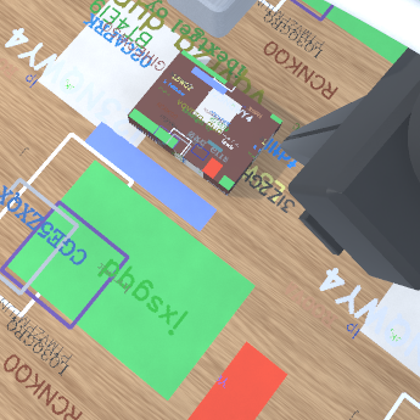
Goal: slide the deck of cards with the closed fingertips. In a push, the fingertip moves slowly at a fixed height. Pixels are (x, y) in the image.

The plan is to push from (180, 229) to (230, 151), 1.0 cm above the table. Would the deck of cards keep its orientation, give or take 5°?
No

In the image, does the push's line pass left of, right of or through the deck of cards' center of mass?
Right of it

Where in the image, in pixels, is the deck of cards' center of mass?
(204, 121)

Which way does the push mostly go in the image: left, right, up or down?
up
